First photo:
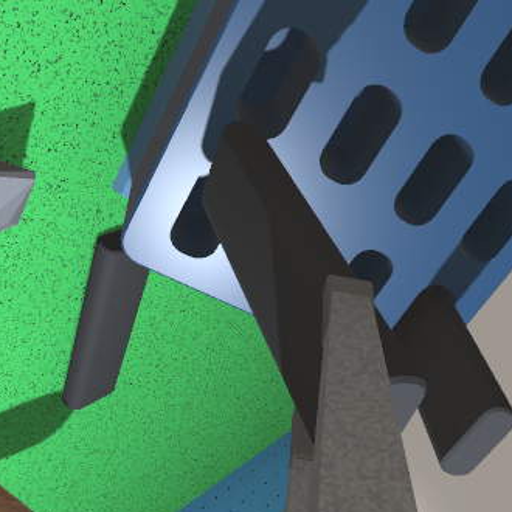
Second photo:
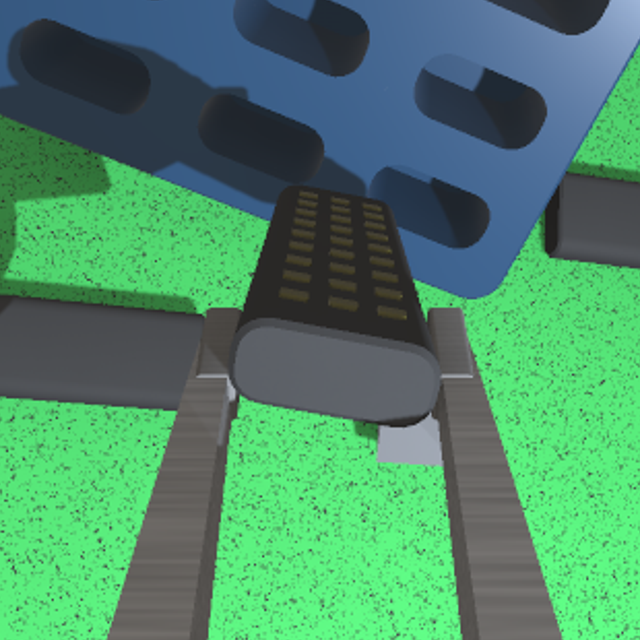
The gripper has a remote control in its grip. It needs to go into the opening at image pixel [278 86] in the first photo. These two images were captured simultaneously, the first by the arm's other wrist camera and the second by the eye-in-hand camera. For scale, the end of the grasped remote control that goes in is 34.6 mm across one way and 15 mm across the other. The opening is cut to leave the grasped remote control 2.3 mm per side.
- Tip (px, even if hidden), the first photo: (230, 168)
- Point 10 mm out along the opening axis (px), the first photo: (280, 93)
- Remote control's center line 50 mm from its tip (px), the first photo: (274, 247)
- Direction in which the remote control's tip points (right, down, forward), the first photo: [-0.35, -0.68, 0.65]
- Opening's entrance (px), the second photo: (261, 139)
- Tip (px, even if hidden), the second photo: (334, 216)
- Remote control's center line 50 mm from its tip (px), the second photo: (334, 258)
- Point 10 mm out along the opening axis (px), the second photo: (255, 151)
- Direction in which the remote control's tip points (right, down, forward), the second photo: [0.00, -0.35, 0.94]
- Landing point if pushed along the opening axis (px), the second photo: (341, 188)
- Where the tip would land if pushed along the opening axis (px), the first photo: (228, 148)

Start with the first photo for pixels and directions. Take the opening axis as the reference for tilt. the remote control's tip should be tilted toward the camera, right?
no

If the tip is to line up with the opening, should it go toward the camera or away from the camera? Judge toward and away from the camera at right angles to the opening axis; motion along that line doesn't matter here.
Toward

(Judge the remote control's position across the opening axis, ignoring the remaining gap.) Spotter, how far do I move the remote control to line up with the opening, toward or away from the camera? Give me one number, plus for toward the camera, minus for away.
+18 mm

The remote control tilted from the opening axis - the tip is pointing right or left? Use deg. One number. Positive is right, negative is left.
-11

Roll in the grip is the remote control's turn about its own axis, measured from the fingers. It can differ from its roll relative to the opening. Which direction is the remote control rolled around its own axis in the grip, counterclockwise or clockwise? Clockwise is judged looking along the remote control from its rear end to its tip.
Clockwise

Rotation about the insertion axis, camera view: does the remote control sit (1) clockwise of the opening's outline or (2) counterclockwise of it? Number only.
2

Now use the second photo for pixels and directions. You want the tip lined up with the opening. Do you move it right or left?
Left
